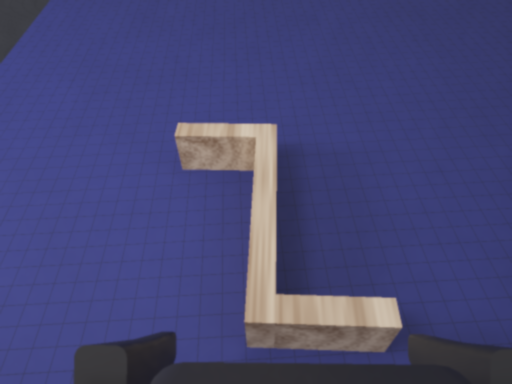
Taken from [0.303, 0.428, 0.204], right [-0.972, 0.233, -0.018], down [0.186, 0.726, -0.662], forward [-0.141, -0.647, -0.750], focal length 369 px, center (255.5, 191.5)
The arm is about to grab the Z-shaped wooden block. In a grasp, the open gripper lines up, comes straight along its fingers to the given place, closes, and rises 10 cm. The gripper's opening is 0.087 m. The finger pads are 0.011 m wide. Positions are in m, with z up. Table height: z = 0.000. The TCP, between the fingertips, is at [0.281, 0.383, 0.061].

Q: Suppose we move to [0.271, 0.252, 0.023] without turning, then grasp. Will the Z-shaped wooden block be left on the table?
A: No.
